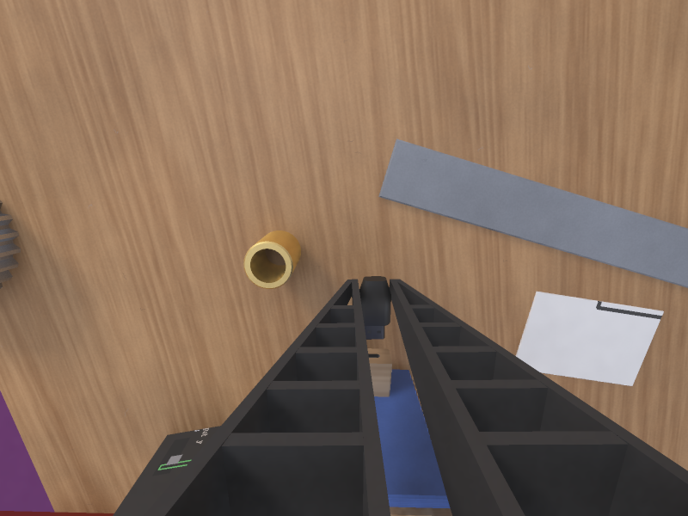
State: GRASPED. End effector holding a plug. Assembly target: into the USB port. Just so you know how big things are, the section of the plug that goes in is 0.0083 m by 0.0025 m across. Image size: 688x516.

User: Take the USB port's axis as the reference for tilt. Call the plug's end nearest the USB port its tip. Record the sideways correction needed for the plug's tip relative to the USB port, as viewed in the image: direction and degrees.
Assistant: Left, 2°

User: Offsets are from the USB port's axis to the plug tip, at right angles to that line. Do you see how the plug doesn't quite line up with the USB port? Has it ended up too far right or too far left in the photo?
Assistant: It's ended up too far right.

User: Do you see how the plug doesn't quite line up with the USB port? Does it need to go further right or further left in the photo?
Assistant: It needs to go further left.

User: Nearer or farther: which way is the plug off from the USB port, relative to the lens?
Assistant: Nearer

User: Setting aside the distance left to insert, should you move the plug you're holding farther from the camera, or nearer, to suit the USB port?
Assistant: Farther

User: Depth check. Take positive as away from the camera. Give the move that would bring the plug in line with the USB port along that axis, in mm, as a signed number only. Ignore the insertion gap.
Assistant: +2
